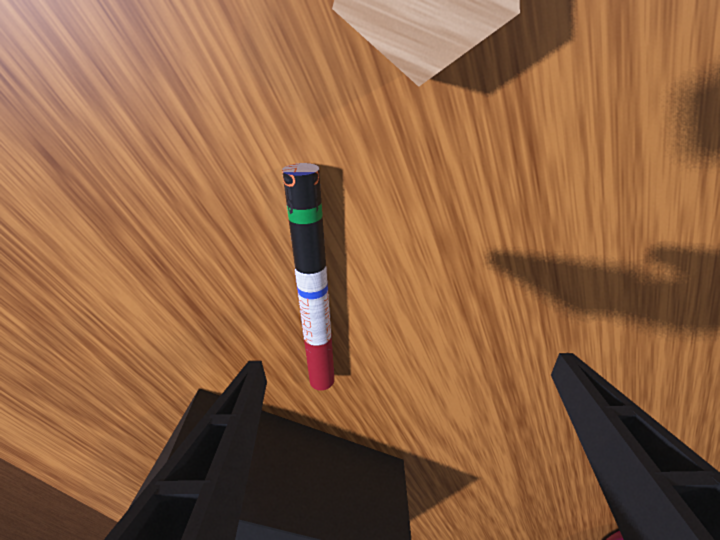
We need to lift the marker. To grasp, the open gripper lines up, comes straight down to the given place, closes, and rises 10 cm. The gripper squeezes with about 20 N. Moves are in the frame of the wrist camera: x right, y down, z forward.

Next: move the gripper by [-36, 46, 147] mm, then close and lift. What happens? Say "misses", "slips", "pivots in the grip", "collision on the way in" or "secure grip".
secure grip
